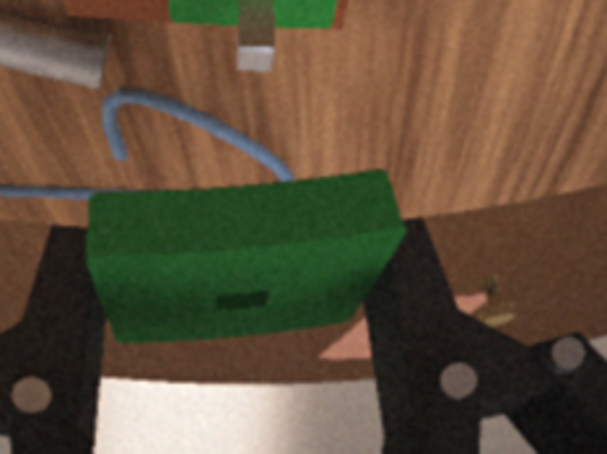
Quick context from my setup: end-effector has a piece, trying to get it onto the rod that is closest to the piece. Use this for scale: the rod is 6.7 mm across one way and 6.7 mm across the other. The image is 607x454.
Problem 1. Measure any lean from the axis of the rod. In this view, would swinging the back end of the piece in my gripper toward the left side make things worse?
No

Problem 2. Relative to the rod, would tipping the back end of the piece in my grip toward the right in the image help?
No

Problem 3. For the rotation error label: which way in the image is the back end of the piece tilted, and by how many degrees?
Right, 9°

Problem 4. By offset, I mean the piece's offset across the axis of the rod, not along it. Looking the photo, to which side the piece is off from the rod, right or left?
Left
